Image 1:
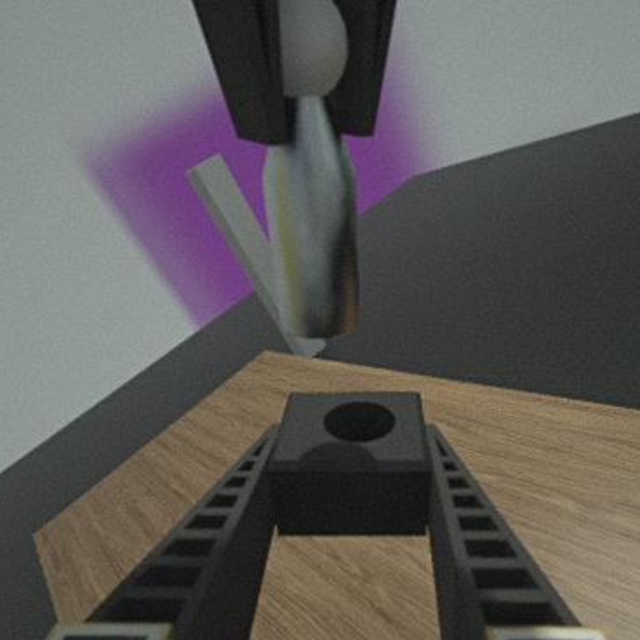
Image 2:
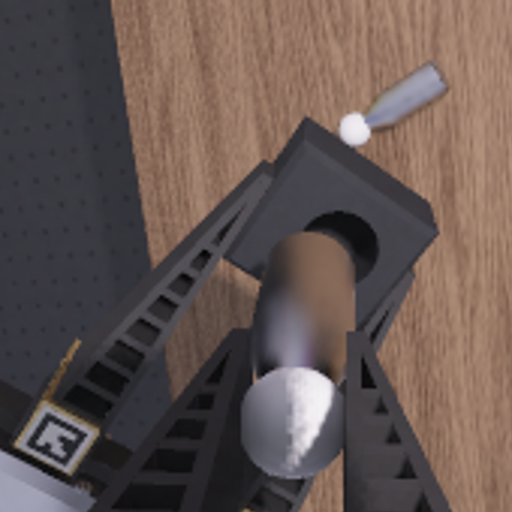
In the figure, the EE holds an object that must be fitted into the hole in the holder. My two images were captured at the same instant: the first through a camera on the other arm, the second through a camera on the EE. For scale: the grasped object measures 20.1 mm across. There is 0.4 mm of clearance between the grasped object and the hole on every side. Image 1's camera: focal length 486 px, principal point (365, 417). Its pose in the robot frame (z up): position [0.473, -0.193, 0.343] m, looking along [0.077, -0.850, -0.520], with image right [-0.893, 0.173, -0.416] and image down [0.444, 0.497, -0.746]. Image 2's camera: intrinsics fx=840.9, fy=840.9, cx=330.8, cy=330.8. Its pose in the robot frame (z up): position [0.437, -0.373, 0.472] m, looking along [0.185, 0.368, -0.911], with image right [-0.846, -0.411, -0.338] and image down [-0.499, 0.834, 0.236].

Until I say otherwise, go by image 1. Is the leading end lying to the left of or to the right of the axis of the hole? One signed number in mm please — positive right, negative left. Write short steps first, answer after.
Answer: Leading end at (320, 322), hole at (359, 420)
Gap along the axis ≈ 29.6 mm
Pushed straight in, it lands at (327, 418)
Its miss has a component of 31.8 px left
Scale that way ≈ 3.46 px/mm
Offset = 31.8 / 3.46 = 9.2 mm
Answer: -9.2
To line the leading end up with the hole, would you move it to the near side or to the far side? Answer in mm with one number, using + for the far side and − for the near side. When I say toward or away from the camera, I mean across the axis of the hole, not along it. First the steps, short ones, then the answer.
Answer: Image 1: leading end at (320, 322), hole at (359, 420)
Image 2: leading end at (309, 273), hole at (338, 250)
Let g be the gap along the axis, d the offset away from image 1's camera, and s the offset to the right in image 1
s ≈ -9.2 mm
In image 1 it looks 25.5 mm out along the axis: 0.83 g + 0.56 d + 0.02 s = 25.5
In image 2 it looks 5.0 mm out along the axis: 0.38 g - 0.78 d + 0.5 s = 5.0
Solving: g = 29.5 mm, d = 2.1 mm
Answer: -2.1
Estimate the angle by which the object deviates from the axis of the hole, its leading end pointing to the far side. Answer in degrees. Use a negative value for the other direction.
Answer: 2
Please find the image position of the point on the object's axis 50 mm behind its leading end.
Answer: (302, 86)
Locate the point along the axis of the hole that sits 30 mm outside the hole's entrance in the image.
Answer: (357, 322)
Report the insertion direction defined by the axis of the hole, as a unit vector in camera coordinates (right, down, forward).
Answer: [0.01, 0.83, 0.56]
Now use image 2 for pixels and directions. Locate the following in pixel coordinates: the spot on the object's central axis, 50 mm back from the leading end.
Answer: (295, 400)
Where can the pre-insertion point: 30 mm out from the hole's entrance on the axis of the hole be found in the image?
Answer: (339, 300)
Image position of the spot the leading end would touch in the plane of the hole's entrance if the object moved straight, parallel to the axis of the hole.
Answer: (311, 226)
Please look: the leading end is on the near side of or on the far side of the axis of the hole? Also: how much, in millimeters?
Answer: Near side, 6.5 mm
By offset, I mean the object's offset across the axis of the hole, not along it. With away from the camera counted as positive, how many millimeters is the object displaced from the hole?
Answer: -6.5 mm
